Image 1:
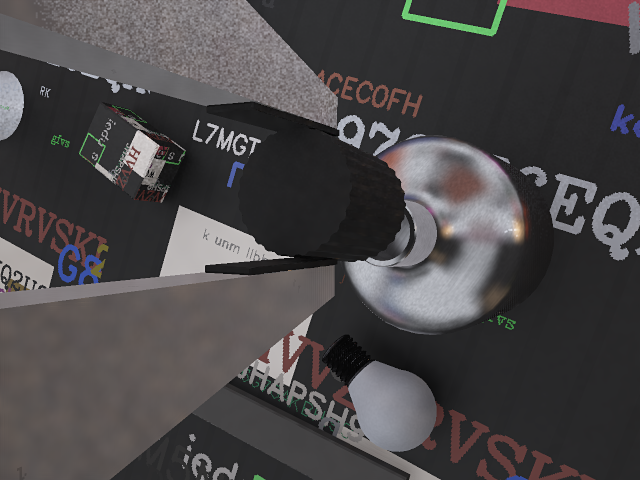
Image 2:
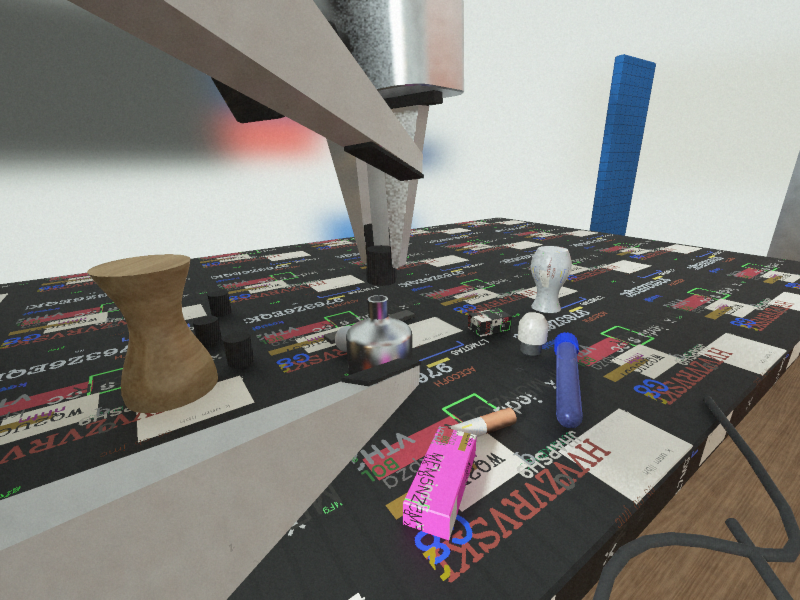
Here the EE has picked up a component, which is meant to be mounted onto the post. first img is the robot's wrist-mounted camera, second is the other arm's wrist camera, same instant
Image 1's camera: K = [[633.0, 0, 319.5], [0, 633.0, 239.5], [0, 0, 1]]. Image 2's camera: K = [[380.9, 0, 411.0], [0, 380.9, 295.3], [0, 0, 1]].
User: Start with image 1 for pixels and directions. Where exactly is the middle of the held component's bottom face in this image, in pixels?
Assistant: (354, 207)
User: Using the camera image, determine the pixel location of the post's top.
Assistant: (382, 231)
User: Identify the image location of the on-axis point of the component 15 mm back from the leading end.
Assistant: (315, 197)
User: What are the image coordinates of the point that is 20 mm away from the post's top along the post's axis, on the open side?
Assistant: (339, 229)
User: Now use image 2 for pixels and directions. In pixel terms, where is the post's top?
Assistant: (377, 298)
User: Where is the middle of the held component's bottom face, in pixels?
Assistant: (381, 280)
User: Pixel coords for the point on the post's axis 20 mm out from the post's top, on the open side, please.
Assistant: (376, 271)
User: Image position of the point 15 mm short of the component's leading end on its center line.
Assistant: (381, 260)
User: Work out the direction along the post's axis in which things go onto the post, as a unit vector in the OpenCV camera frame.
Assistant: [0.01, 0.94, 0.34]
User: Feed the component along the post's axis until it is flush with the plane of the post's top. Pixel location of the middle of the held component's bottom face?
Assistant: (382, 299)
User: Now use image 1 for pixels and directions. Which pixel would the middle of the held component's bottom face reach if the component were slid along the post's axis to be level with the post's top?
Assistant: (383, 211)
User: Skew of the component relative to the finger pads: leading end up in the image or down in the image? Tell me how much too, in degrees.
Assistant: 5° down
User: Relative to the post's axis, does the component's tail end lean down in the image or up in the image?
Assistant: Up
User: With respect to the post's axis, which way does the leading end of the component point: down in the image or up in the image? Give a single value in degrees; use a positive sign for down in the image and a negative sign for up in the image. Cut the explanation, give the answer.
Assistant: +3
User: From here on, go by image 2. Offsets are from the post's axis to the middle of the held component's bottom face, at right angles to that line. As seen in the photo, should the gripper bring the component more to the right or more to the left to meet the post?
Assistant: It should bring it more to the left.
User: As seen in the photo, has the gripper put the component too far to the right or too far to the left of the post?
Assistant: It has put it too far to the right.
